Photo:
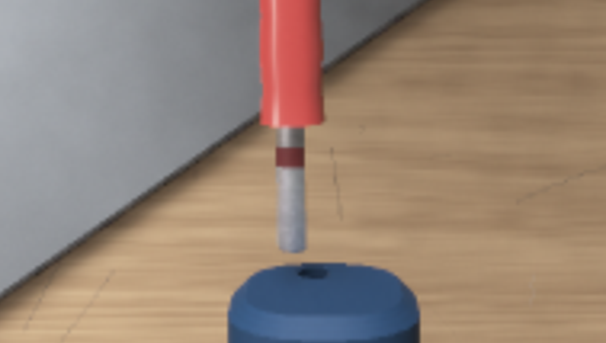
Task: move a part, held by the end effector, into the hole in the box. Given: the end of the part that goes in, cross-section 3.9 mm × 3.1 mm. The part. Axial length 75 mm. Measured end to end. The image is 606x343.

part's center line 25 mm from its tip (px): (291, 16)

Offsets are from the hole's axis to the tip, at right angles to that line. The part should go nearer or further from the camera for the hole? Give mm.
Further, 3.7 mm.

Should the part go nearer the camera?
No

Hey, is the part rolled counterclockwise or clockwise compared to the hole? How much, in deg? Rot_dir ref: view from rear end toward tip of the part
Unclear from this view: probably between 7° clockwise and 35° counterclockwise. I'd look again from closer, or from another side.

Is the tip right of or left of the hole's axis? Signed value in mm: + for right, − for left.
-2.2

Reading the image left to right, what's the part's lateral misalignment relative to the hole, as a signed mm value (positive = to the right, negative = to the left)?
-2.2 mm
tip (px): (296, 248)
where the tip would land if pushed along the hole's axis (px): (296, 282)
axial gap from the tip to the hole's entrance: 3.8 mm
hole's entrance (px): (316, 272)
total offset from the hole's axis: 4.3 mm
